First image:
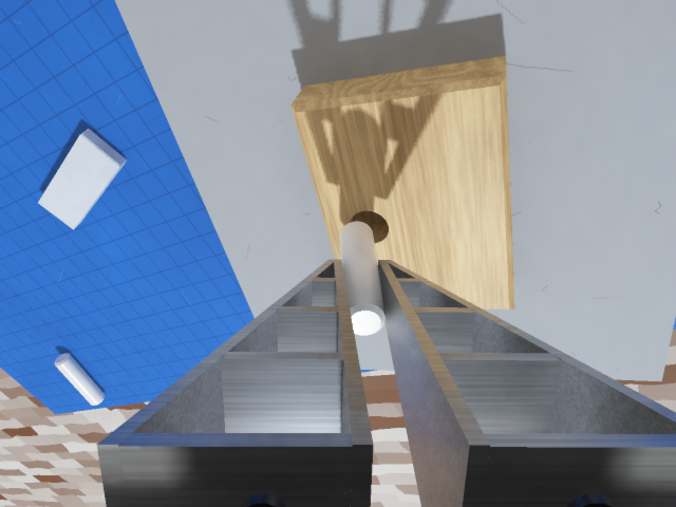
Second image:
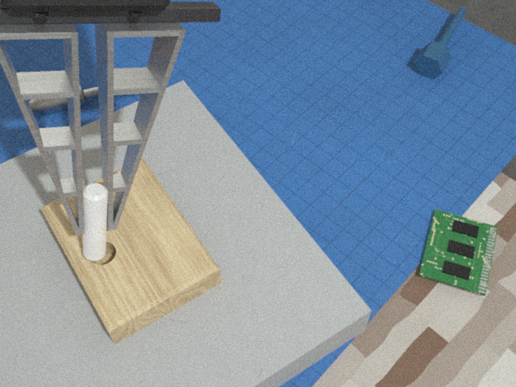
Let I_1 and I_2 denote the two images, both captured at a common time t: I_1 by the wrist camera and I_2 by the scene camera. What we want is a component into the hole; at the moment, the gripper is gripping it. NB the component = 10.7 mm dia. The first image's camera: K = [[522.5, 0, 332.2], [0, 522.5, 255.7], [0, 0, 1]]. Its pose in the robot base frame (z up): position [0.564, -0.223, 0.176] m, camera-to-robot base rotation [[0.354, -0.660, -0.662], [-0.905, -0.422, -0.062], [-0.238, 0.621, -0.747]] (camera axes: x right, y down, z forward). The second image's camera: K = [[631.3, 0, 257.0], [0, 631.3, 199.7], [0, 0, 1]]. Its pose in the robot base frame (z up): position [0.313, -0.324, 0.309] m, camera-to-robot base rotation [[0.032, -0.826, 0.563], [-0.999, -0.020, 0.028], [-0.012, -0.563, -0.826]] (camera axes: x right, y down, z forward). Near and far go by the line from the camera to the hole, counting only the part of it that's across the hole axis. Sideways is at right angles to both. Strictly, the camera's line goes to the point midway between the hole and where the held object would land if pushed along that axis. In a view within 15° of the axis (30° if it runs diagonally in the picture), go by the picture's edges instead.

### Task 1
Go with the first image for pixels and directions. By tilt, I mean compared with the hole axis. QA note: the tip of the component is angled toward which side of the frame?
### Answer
Left
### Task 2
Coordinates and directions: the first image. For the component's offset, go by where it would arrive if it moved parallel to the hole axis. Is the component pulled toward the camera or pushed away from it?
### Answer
pushed
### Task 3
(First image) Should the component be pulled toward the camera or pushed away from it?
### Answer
pulled
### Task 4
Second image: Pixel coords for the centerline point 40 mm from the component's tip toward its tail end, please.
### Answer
(95, 195)
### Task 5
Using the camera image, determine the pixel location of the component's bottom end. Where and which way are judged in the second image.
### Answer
(94, 253)
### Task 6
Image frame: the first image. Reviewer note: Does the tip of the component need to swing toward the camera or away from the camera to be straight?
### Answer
The tip needs to swing 9° toward the camera.
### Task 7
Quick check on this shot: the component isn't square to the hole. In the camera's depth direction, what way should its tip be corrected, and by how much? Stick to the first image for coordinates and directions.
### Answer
Toward the camera, 9°
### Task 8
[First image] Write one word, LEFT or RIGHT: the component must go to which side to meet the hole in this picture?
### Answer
RIGHT
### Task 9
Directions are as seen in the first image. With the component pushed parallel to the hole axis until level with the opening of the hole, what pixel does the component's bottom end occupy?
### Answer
(358, 228)
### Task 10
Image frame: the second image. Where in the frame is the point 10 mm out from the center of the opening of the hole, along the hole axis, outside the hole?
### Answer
(98, 242)
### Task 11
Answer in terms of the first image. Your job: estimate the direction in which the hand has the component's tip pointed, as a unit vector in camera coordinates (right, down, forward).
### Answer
[-0.01, -0.55, 0.83]
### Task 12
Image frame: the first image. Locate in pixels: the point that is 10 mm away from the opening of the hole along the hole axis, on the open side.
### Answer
(362, 246)
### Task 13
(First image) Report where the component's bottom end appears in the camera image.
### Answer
(356, 233)
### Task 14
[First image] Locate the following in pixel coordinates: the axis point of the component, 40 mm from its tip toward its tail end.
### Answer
(363, 313)
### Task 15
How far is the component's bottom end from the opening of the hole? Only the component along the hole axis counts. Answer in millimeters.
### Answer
3 mm
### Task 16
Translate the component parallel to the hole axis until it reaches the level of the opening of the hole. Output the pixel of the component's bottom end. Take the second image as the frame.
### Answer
(95, 256)
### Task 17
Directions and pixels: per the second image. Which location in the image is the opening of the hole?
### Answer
(102, 253)
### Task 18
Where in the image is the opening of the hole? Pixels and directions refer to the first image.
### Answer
(368, 227)
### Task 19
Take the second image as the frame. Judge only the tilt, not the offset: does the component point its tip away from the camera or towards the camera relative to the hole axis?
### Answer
Towards
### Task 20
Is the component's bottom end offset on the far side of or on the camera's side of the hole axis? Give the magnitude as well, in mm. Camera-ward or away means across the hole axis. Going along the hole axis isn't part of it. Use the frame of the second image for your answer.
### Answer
0 mm
